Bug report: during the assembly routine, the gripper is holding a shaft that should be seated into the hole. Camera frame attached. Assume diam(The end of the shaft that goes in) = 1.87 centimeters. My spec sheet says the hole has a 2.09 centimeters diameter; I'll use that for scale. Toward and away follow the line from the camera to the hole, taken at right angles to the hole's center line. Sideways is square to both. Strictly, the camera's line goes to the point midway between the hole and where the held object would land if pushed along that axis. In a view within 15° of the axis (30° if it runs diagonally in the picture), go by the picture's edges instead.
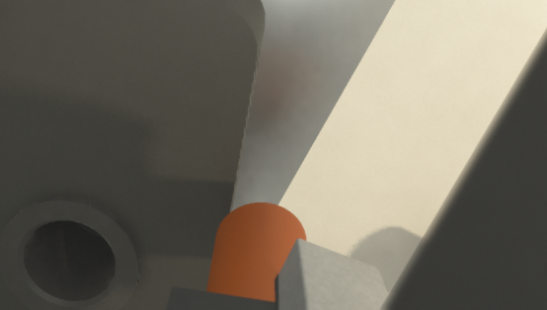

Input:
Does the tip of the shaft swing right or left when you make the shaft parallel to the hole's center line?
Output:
Right

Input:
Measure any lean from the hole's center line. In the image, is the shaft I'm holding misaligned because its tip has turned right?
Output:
No

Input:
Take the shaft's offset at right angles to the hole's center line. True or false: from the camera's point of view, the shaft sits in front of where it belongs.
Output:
True

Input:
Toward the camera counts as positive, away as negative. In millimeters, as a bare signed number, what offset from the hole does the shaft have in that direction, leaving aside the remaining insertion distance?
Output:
25
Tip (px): (261, 242)
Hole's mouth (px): (67, 264)
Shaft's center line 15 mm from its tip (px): (259, 290)
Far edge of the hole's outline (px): (55, 300)
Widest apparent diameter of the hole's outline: 95 px
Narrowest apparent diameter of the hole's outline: 78 px
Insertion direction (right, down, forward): [0.04, -0.28, 0.96]
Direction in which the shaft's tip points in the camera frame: [0.01, -0.29, 0.96]

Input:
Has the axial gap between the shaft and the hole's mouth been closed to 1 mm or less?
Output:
No
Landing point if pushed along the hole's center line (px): (262, 228)
